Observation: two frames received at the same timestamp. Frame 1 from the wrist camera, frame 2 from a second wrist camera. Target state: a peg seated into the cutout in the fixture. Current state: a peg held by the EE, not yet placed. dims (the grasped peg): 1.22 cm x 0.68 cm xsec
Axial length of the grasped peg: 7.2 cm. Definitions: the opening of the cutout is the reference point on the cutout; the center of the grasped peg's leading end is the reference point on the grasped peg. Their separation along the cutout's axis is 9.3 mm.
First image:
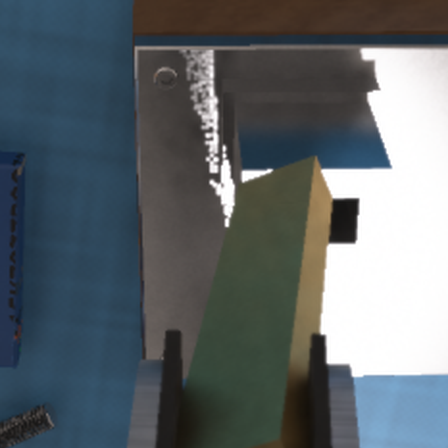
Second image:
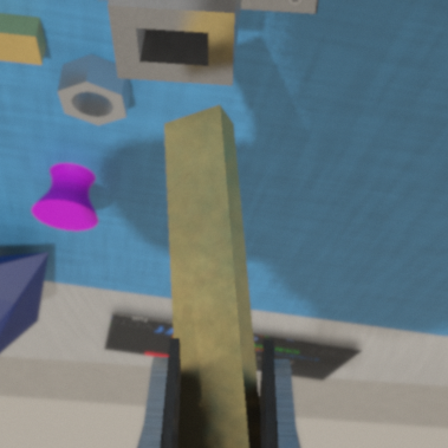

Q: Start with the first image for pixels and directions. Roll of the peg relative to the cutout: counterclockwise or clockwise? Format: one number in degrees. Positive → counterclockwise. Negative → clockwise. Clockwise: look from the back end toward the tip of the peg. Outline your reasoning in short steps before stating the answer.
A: Across its tip, its midline runs from (248, 202) to (324, 175)
Matched to the cutout, that would run from (244, 186) to (327, 191)
So it's rolled about 24° counterclockwise
Final answer: +24
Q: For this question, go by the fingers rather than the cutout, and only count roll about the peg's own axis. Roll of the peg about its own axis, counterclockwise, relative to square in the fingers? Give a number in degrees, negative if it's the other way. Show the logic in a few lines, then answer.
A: Across its tip, its midline runs from (248, 202) to (324, 175)
Square in the fingers, that would run from (244, 186) to (327, 191)
So it's rolled about 24° counterclockwise
Final answer: +24
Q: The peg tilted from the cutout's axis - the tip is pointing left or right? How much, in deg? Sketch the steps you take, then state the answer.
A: Tip at (285, 189)
50 mm back along its center line: (255, 365)
If it were straight, that would be at (322, 395)
The difference has a component of 59.8 px left
At about 8.94 px/mm, that's 59.8 / 8.94 = 6.7 mm
Its back end leans asin(6.7 / 50) = 8° that way, so its tip points right
Final answer: Right, 8°
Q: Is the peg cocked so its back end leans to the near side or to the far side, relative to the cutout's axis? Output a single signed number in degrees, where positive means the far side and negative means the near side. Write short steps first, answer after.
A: Tip at (285, 189)
50 mm back along its center line: (255, 365)
If it were straight, that would be at (322, 395)
The difference has a component of 38.4 px to the near side
At about 7.2 px/mm, that's 38.4 / 7.2 = 5.3 mm
Its back end leans asin(5.3 / 50) = 6° that way, so its tip points to the far side
Final answer: -6
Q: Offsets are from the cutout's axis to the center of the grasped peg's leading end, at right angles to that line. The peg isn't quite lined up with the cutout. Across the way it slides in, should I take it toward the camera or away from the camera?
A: away
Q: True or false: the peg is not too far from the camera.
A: True
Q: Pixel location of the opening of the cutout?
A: (315, 221)
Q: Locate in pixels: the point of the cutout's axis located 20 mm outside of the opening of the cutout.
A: (329, 288)
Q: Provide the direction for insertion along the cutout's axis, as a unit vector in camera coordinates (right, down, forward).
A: [-0.04, -0.50, 0.86]
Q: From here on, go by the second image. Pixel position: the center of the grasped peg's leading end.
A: (199, 123)
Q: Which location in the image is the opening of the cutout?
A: (173, 47)
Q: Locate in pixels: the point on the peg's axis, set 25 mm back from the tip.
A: (206, 231)
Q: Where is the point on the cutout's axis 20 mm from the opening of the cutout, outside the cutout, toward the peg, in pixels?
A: (160, 124)
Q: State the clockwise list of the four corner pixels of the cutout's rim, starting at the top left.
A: (135, 27), (208, 32), (208, 66), (139, 61)
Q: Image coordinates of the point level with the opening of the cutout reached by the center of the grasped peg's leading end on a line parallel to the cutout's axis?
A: (203, 89)
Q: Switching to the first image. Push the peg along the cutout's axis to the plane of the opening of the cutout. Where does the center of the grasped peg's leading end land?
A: (280, 161)
